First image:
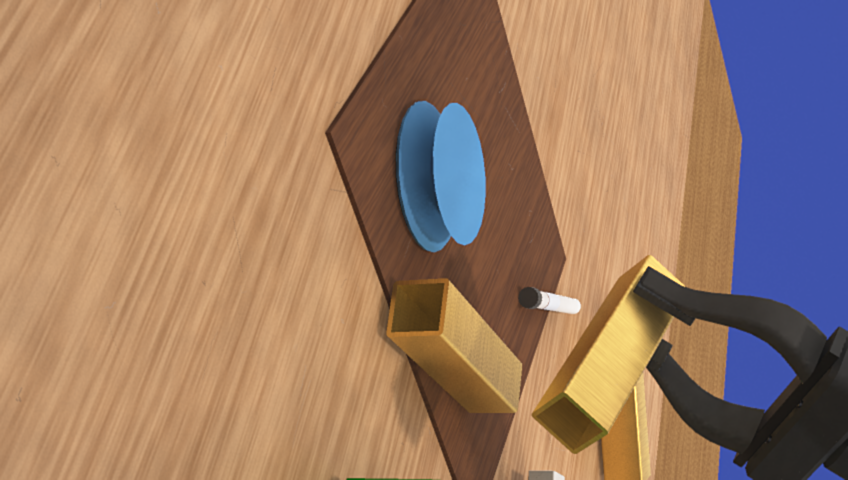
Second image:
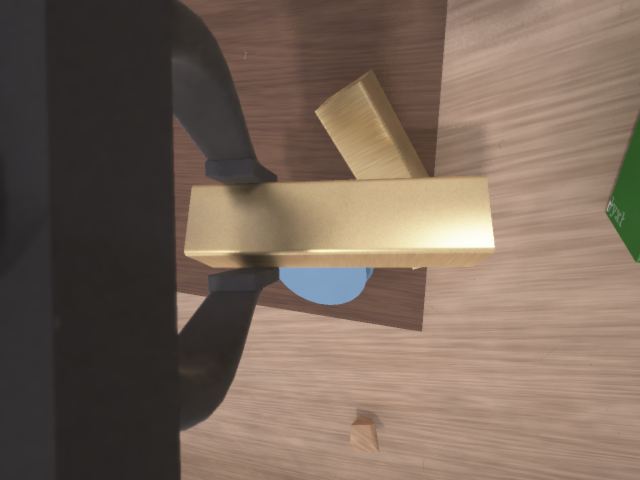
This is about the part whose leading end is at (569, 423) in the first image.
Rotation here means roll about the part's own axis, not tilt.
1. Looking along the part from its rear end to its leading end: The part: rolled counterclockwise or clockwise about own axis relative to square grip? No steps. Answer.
Counterclockwise

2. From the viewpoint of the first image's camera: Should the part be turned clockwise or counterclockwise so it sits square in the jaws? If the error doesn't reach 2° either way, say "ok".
Counterclockwise

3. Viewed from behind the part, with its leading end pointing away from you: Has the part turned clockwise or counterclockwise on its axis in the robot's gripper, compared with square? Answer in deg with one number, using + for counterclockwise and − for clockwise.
15

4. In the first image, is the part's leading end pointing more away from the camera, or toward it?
Toward
